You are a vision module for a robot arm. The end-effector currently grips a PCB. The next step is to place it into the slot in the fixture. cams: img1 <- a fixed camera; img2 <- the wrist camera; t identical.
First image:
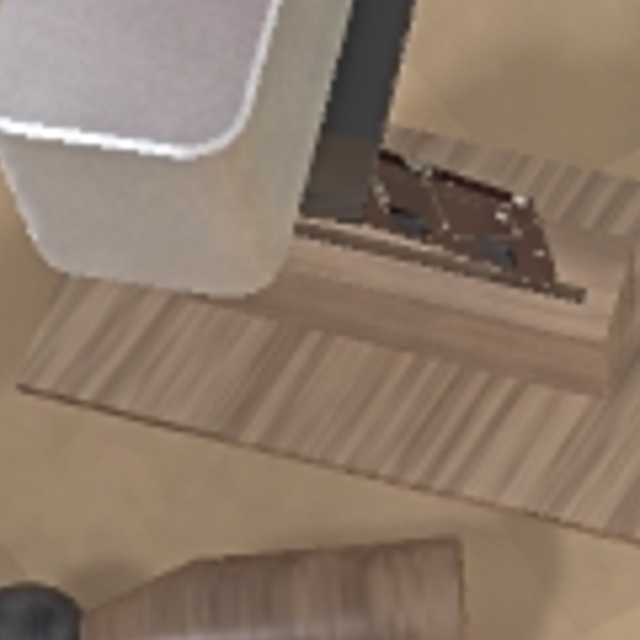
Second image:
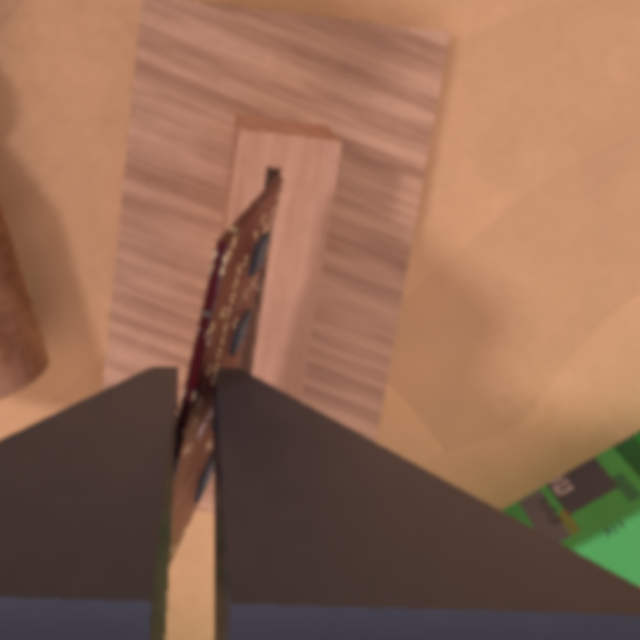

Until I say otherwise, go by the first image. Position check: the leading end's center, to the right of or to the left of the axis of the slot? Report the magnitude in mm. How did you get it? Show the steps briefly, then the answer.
Leading end at (377, 223), slot at (401, 252)
Gap along the axis ≈ 12.8 mm
Pushed straight in, it lands at (384, 264)
Its miss has a component of 18.8 px to the left
Scale that way ≈ 6.27 px/mm
Offset = 18.8 / 6.27 = 3.0 mm
=> left, 3.0 mm
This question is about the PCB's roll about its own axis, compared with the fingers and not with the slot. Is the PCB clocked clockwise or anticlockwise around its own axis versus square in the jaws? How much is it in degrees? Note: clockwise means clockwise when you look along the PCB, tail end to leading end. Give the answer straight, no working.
clockwise, 11 deg
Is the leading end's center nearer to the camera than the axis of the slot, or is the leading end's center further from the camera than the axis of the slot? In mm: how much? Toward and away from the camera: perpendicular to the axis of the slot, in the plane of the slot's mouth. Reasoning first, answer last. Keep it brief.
The first image: leading end at (377, 223), slot at (401, 252)
The second image: leading end at (243, 331), slot at (253, 316)
Let g be the gap along the axis, d the offset away from the first image's camera, and s the offset to the right in the first image
s ≈ -3.0 mm
In the first image it looks 5.0 mm out along the axis: 0.5 g + 0.86 d + 0.01 s = 5.0
In the second image it looks -2.2 mm across the axis (right is positive): 0.98 d + 0.19 s = -2.2
Solving: g = 12.9 mm, d = -1.7 mm
=> nearer, 1.7 mm
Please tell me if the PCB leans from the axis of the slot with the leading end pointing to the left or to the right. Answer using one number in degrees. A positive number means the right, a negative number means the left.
6
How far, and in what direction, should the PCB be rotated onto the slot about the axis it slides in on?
5 degrees counterclockwise
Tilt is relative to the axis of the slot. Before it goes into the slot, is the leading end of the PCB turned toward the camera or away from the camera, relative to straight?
away
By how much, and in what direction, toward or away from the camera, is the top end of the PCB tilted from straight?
13° toward the camera
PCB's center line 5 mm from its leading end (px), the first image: (372, 214)
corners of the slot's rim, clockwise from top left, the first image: (223, 202), (587, 288), (582, 304), (218, 217)
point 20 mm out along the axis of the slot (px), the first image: (390, 187)
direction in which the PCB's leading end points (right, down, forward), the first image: [0.07, 0.17, 0.98]
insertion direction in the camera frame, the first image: [0.01, 0.41, 0.91]
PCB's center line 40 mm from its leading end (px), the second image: (182, 435)
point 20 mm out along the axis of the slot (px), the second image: (259, 359)
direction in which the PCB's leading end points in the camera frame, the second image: [0.26, -0.19, 0.95]
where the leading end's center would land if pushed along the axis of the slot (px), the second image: (240, 305)
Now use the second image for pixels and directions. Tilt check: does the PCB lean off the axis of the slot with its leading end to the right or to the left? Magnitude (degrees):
right, 14 deg
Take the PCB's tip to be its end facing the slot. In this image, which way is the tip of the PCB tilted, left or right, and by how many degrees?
Right, 14 degrees
